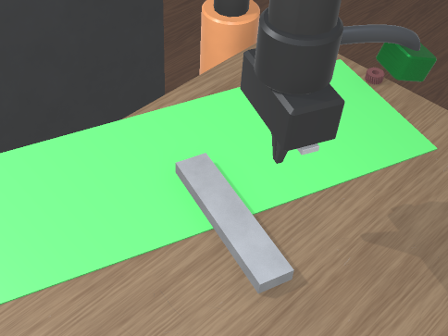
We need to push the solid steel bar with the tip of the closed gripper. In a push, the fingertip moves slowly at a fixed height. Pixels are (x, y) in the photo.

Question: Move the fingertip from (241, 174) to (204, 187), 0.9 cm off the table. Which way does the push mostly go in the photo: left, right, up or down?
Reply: left

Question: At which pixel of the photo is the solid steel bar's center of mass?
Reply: (229, 217)

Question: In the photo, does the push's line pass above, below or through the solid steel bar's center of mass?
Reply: Above it

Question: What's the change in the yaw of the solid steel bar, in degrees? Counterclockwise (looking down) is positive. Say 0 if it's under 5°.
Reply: 15
